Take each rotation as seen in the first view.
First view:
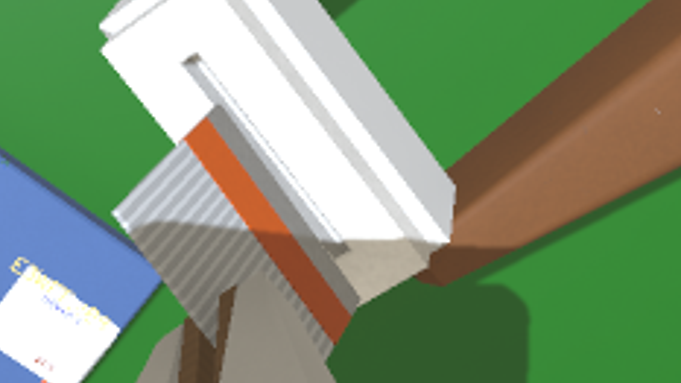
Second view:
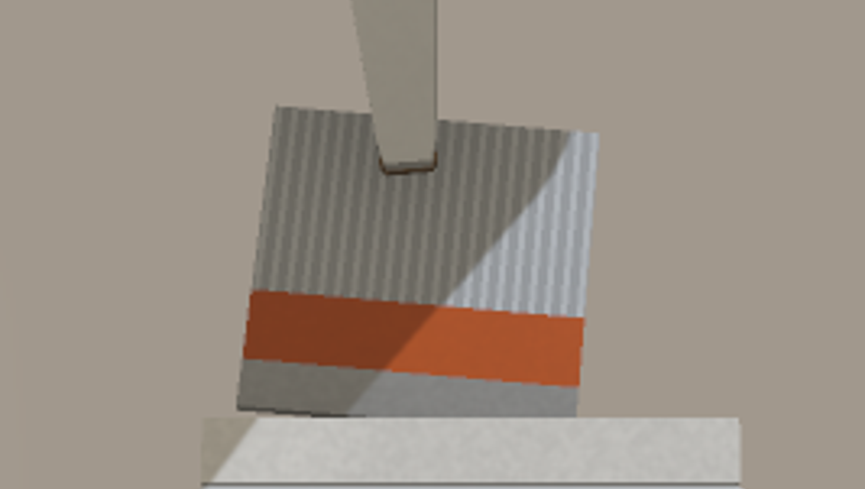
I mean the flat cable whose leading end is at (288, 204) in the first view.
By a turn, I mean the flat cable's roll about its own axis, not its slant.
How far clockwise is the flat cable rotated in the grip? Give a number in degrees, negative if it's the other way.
1.5
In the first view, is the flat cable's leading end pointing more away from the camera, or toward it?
away
